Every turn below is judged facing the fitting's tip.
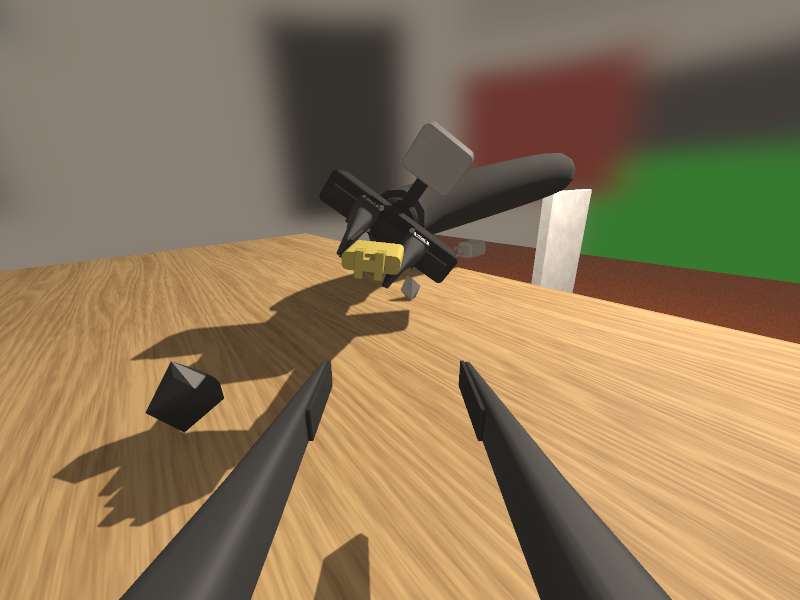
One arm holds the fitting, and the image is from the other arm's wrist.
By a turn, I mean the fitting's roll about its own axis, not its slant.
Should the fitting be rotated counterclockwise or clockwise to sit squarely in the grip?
clockwise
